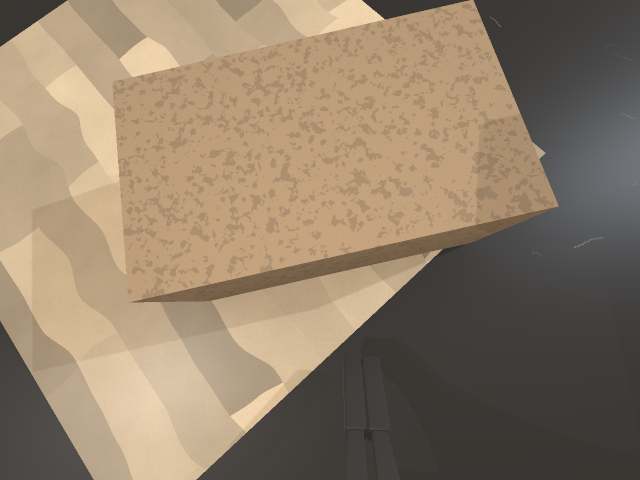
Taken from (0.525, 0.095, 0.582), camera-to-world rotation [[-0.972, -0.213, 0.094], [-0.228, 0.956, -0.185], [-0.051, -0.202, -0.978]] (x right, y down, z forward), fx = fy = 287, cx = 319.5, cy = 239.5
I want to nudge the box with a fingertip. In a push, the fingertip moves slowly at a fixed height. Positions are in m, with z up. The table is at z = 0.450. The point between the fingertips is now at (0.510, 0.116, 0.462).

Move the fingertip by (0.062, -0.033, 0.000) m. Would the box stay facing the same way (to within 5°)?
No.

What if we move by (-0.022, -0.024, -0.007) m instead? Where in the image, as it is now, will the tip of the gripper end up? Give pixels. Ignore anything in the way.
(421, 312)

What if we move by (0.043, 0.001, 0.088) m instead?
(11, 455)

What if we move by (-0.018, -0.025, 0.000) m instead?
(418, 307)
